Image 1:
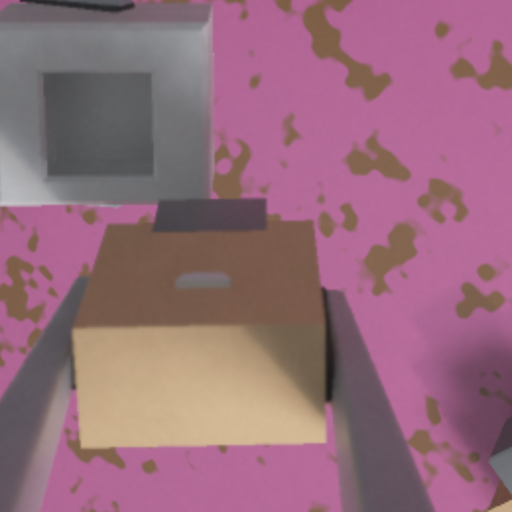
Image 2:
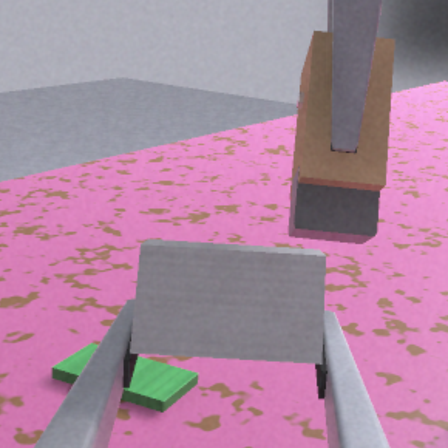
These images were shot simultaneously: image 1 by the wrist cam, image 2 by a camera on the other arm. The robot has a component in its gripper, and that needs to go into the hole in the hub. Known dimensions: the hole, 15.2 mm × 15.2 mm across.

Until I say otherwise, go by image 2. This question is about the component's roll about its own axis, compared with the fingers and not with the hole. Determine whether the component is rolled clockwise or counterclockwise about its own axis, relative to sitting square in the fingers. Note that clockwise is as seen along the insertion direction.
Counterclockwise
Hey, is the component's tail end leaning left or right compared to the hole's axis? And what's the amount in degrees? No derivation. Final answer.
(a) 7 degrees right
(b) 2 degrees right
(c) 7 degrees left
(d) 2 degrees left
b
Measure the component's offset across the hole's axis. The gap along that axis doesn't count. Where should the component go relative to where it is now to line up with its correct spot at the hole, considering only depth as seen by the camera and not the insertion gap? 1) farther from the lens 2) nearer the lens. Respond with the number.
2
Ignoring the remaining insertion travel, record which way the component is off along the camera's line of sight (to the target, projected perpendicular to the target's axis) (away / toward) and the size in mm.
Away, 17.2 mm
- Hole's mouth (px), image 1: (98, 126)
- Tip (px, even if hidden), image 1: (214, 245)
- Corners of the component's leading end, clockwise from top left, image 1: (162, 200), (264, 198), (265, 290), (166, 292)
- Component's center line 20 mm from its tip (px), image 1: (207, 318)
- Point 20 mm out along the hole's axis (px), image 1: (74, 174)
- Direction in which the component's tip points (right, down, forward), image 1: [-0.01, -0.25, 0.97]
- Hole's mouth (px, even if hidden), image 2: (242, 253)
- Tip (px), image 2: (330, 236)
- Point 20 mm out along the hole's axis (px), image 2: (250, 133)
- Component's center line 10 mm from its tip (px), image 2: (334, 183)
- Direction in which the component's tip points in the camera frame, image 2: [-0.09, 0.96, -0.26]
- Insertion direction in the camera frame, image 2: [-0.06, 0.96, -0.26]
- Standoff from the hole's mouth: 0.0055 m
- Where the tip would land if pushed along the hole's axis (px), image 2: (329, 267)
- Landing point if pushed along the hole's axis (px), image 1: (216, 230)
